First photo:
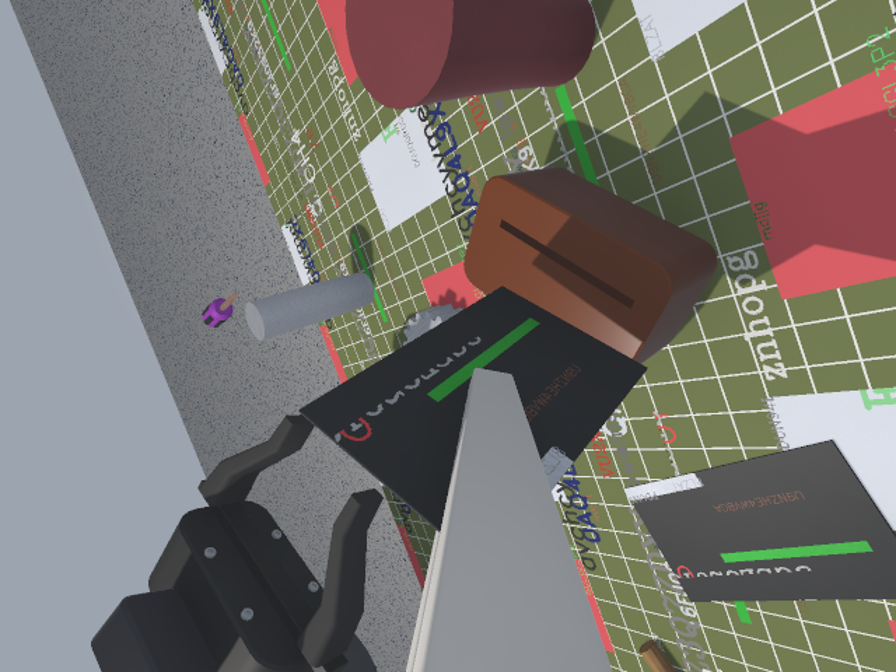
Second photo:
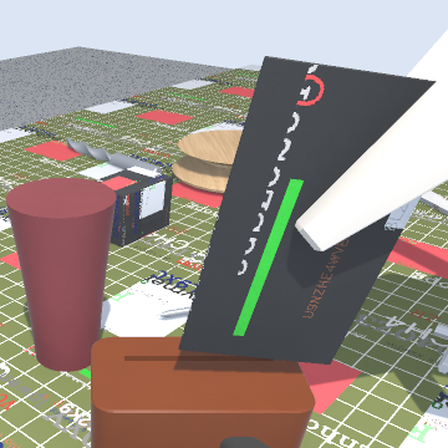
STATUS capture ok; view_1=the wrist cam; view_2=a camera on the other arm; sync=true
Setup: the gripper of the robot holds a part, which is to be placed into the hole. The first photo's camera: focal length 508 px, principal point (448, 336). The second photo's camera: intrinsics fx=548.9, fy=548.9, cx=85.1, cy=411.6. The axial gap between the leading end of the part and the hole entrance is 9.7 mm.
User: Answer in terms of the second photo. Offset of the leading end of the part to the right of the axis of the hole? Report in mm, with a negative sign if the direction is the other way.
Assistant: 19
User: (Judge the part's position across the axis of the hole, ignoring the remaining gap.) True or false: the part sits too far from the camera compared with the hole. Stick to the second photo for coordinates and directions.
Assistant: False
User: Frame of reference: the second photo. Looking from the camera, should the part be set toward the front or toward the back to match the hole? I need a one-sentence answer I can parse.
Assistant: It should be set toward the back.
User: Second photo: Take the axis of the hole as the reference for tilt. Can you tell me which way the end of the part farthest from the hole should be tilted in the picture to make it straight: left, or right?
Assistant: Left
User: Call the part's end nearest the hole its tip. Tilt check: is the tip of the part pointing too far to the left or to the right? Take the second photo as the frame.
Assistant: left
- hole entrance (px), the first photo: (561, 260)
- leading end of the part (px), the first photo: (570, 324)
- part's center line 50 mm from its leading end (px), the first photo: (481, 399)
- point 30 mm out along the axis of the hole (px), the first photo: (504, 281)
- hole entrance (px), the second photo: (199, 358)
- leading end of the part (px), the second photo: (254, 357)
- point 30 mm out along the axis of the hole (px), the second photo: (210, 286)
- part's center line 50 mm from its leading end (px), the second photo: (313, 217)
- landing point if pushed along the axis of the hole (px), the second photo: (249, 379)
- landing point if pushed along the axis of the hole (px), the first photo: (586, 316)
